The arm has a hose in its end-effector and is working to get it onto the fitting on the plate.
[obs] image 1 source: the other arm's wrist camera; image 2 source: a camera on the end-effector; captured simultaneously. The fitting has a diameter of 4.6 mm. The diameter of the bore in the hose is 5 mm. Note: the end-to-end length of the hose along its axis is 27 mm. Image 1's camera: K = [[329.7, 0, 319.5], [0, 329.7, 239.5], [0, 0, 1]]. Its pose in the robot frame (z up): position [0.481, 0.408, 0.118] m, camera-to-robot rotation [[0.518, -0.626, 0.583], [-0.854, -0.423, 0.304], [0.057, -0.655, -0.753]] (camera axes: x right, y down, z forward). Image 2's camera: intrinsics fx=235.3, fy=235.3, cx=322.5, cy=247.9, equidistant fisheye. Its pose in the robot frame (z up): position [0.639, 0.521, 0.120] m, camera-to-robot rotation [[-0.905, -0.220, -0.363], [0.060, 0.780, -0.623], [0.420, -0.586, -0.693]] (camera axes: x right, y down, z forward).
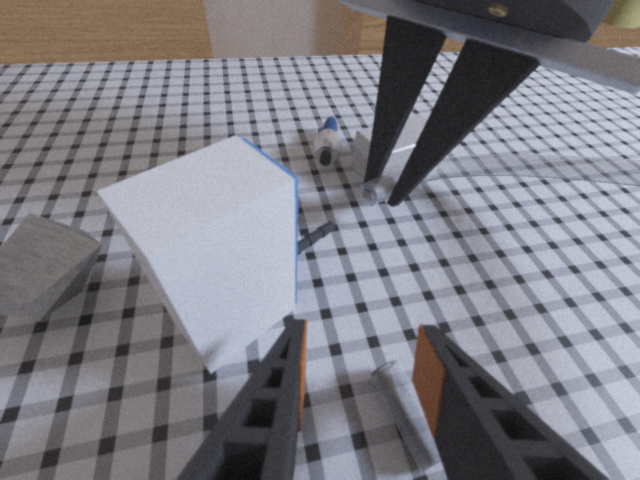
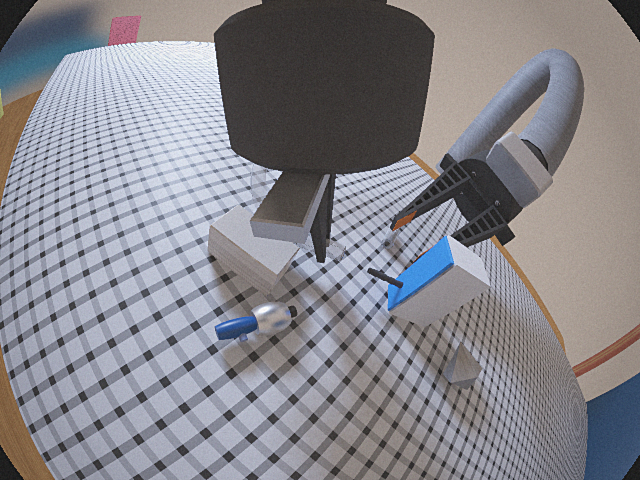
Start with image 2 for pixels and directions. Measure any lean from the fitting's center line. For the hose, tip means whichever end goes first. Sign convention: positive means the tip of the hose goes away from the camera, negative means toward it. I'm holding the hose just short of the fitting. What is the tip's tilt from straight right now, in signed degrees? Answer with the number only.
-7.2
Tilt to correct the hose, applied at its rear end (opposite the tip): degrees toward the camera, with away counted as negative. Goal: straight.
7.2°
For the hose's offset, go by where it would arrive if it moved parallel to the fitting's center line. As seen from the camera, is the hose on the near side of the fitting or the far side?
near
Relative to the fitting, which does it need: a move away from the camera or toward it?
away
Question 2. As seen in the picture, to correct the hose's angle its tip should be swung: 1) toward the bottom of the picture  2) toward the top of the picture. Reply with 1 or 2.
1
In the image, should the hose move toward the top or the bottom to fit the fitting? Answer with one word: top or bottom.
bottom
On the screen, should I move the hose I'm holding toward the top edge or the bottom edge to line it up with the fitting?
bottom
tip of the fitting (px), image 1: (332, 225)
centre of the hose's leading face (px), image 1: (367, 195)
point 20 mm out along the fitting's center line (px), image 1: (366, 202)
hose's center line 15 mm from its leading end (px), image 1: (389, 185)
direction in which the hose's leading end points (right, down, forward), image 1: [-0.72, 0.37, -0.59]
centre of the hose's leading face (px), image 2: (343, 253)
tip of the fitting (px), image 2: (368, 270)
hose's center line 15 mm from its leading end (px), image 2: (318, 244)
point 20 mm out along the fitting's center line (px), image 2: (339, 256)
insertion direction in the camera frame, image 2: [0.89, 0.42, 0.19]
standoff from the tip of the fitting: 20 mm
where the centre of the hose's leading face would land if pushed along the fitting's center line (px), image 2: (372, 267)
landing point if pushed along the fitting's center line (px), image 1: (332, 217)
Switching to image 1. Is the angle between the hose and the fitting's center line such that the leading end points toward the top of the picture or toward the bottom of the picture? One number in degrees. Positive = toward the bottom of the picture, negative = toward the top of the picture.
-5.8
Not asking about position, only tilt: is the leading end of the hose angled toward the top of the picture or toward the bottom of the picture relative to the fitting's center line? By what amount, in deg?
up, 5.8 degrees
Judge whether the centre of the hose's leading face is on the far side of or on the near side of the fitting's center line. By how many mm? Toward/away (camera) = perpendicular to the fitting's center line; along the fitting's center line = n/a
near side, 3 mm
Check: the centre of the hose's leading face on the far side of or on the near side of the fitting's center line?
near side
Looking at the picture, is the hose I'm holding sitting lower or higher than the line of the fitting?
higher
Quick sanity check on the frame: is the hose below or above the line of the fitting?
Above
